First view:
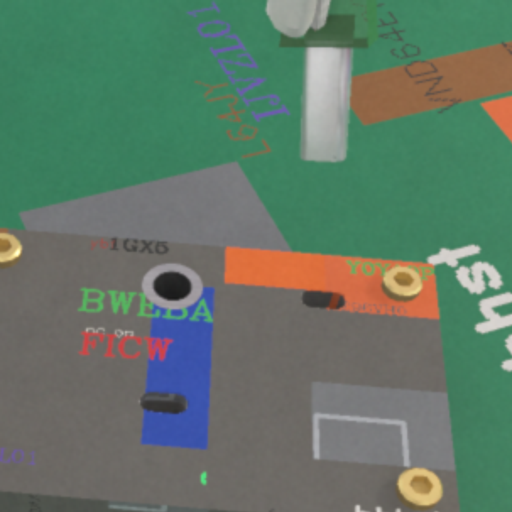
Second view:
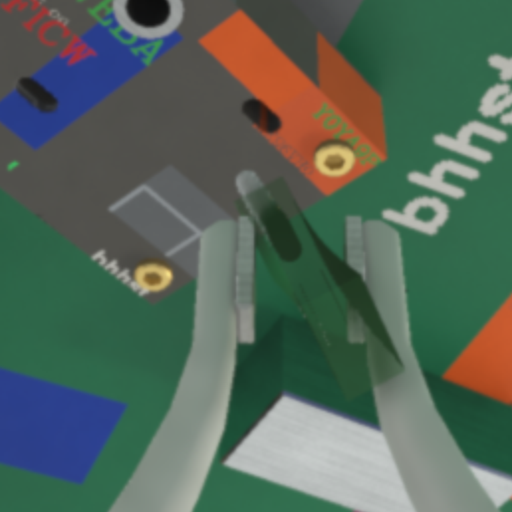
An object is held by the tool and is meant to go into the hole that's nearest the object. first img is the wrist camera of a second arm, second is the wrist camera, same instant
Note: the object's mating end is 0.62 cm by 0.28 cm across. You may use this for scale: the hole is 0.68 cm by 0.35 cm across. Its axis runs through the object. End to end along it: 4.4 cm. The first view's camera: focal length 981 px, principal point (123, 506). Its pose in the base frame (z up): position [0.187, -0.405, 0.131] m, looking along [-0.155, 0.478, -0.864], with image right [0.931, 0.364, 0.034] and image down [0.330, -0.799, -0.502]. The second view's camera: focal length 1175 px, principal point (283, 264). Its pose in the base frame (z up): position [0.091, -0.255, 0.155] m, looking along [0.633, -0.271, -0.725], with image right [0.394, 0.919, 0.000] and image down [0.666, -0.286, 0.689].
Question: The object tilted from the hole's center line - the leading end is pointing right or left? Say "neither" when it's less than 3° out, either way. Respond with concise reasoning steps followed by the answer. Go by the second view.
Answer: Leading end at (251, 191)
30 mm back along its center line: (313, 281)
If it were straight, that would be at (246, 374)
The difference has a component of 63.7 px right
At about 9.64 px/mm, that's 63.7 / 9.64 = 6.6 mm
Its back end leans asin(6.6 / 30) = 13° that way, so its leading end points left
Answer: Left
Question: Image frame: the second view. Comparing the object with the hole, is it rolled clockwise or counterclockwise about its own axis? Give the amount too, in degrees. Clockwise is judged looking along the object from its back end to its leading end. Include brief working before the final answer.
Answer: Across its leading end, its midline runs from (241, 196) to (261, 186)
Matched to the hole, that would run from (243, 199) to (259, 183)
So it's rolled about 18° clockwise
Answer: Clockwise, 18°
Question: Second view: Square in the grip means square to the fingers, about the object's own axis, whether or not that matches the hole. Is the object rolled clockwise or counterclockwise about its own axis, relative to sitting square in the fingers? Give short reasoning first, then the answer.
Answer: Across its leading end, its midline runs from (241, 196) to (261, 186)
Square in the fingers, that would run from (240, 192) to (262, 190)
So it's rolled about 24° counterclockwise
Answer: Counterclockwise
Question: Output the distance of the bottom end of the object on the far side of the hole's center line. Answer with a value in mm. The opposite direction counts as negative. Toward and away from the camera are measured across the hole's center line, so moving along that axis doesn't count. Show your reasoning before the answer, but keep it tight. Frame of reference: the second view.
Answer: The second view: leading end at (251, 191), hole at (261, 116)
The first view: leading end at (322, 158), hole at (323, 298)
Let g be the gap along the axis, d the offset away from the second view's camera, and s the offset to the right in the second view
s ≈ -1.1 mm
In the second view it looks 9.3 mm out along the axis: 0.59 g + 0.81 d = 9.3
In the first view it looks 17.4 mm out along the axis: 0.69 g - 0.34 d + 0.64 s = 17.4
Solving: g = 23.5 mm, d = -5.6 mm
Answer: -5.6
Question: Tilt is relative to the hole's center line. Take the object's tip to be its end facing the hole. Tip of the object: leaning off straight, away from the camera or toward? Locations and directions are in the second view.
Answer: Away
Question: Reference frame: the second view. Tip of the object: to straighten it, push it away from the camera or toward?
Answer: Toward
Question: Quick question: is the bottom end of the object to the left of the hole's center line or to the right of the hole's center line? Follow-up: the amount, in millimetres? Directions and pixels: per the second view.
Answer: Left, 1.1 mm
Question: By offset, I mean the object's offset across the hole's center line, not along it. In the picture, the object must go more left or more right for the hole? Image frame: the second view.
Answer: More right
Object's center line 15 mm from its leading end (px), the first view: (329, 34)
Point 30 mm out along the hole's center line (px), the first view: (373, 135)
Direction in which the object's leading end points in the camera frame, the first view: [0.06, 0.82, 0.57]
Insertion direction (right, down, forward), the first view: [-0.03, 0.50, 0.86]
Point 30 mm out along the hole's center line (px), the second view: (258, 261)
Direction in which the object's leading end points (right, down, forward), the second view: [-0.23, -0.36, 0.90]
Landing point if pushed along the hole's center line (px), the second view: (255, 83)
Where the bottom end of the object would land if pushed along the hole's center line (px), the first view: (290, 281)
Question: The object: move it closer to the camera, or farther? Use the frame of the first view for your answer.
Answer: Closer
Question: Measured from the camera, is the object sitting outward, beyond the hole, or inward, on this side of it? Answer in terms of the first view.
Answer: Outward
